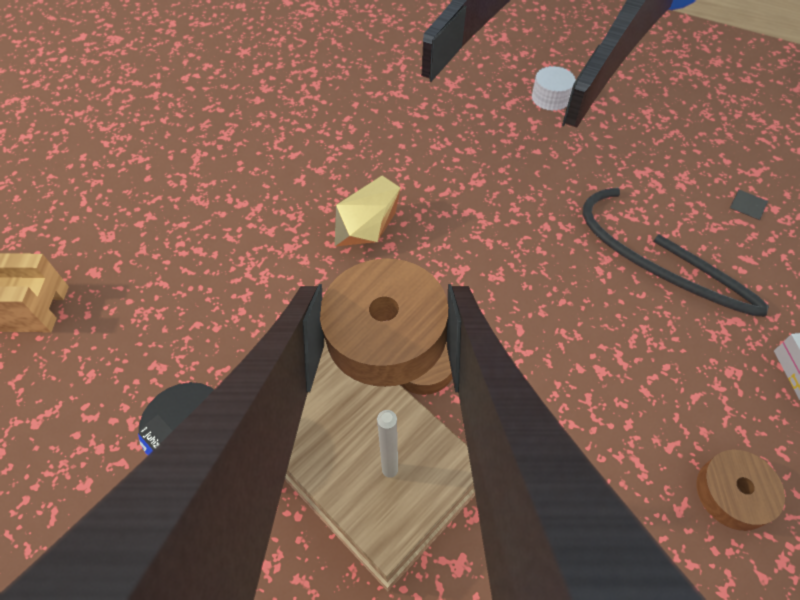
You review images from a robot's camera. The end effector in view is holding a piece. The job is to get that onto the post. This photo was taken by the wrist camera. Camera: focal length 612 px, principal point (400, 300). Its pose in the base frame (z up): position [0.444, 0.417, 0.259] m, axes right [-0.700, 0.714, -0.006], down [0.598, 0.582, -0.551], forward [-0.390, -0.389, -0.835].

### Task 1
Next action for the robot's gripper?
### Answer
Move the piece 1.2 mm left. Then push it straight on.
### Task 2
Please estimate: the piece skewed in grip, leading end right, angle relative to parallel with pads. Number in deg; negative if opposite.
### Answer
2
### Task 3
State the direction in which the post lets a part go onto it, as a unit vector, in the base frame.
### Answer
[0.00, 0.00, -1.00]
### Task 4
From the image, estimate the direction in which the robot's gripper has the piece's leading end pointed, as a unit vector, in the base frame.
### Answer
[-0.01, 0.04, -1.00]
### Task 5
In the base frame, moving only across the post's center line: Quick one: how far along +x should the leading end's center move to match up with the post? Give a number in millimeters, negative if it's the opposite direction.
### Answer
1.0
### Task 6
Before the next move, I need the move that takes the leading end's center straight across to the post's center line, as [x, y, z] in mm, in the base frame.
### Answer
[1.0, -0.7, 0.0]
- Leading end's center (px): (386, 332)
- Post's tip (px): (386, 417)
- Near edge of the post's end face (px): (387, 422)
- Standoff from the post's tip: 53.6 mm
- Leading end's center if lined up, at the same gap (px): (381, 333)
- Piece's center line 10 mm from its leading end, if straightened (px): (385, 311)
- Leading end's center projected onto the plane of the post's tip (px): (390, 416)
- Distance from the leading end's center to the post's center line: 1.2 mm
